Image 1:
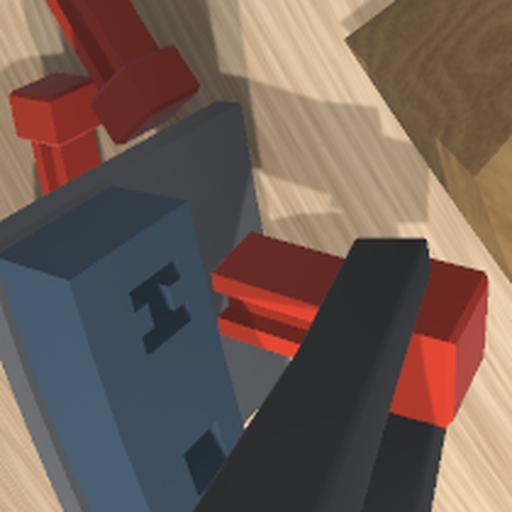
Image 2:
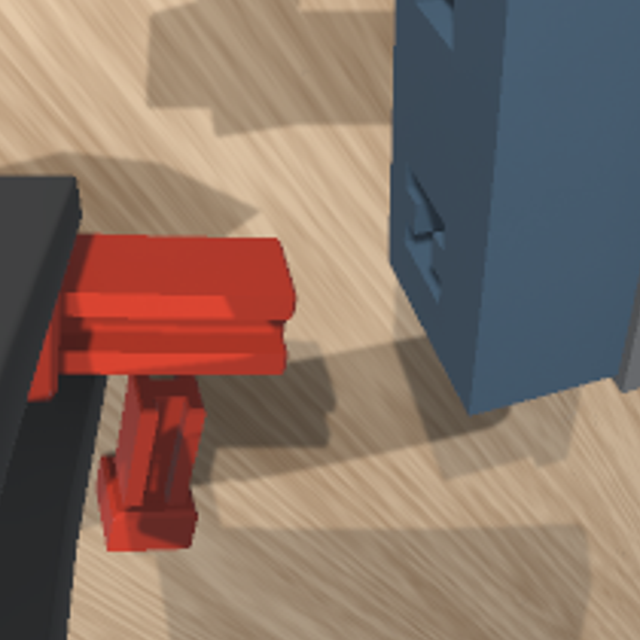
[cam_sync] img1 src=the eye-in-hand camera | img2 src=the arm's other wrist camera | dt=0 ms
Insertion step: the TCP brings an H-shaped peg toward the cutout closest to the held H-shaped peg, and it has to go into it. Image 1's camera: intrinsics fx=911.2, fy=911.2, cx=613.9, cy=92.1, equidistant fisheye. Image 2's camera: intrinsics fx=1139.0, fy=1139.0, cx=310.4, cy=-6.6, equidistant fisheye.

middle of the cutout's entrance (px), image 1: (161, 306)
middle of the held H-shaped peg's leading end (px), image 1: (232, 281)
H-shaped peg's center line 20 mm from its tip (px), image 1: (341, 315)
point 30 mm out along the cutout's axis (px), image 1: (297, 342)
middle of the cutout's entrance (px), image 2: (423, 233)
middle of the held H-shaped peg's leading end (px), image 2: (283, 306)
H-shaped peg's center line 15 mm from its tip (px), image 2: (165, 304)
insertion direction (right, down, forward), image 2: [0.96, -0.14, 0.23]
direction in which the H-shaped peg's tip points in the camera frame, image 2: [0.97, 0.06, 0.22]
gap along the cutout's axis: 18 mm
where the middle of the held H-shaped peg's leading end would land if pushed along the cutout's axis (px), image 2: (417, 278)
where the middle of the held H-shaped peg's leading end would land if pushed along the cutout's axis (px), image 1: (154, 262)
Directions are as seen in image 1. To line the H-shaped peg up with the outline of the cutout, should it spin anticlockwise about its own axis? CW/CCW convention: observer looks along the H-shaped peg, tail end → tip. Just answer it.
no
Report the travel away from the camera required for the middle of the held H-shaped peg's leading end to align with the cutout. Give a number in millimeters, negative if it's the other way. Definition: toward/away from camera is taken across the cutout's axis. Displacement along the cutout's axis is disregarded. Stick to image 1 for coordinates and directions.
4
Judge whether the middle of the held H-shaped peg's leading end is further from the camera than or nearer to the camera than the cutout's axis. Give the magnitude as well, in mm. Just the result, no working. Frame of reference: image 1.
4 mm nearer
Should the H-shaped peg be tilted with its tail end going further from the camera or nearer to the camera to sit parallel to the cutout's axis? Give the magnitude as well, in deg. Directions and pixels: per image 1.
10.4° nearer
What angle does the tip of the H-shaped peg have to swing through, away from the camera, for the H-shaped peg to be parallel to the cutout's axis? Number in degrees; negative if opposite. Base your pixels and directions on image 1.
10.4
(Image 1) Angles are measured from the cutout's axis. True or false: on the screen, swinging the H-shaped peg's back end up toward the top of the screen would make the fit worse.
False
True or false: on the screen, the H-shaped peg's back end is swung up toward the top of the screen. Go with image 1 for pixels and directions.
False
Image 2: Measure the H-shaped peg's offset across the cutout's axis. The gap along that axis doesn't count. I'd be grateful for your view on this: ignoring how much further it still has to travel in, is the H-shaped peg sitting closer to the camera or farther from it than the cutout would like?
farther
